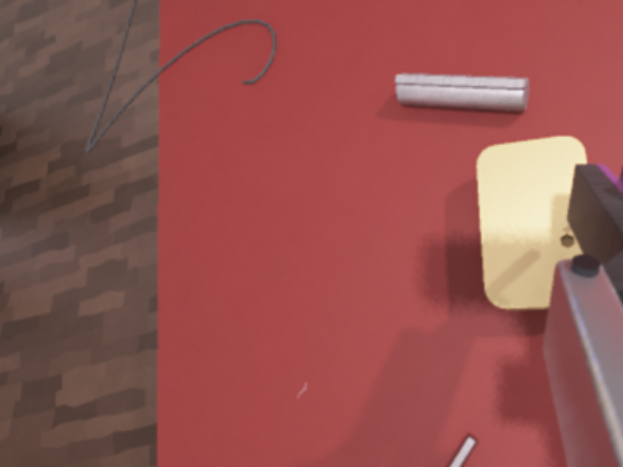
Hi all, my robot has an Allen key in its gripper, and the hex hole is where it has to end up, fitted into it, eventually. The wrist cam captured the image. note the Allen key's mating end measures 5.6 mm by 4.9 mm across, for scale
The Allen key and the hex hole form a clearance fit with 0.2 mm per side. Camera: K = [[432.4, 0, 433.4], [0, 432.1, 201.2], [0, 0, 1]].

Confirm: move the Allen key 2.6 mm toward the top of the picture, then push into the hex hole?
Not yet. That move goes the wrong way. Swing the Allen key's back end 16 degrees to the left, pivoting on its bottom. Move the Allen key 2.6 mm toward the bottom of the picture. Then slide it straight in.
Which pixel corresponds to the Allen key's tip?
(567, 226)
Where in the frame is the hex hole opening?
(567, 240)
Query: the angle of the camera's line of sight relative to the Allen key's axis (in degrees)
21 degrees
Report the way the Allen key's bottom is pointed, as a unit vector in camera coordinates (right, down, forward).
[0.00, 0.26, 0.97]
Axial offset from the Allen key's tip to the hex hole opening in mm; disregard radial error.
Can't tell exactly when looking along the axis: roughly 1 to 21 mm. A side view would help.
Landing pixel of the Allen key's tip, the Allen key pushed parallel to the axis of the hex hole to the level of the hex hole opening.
(566, 234)
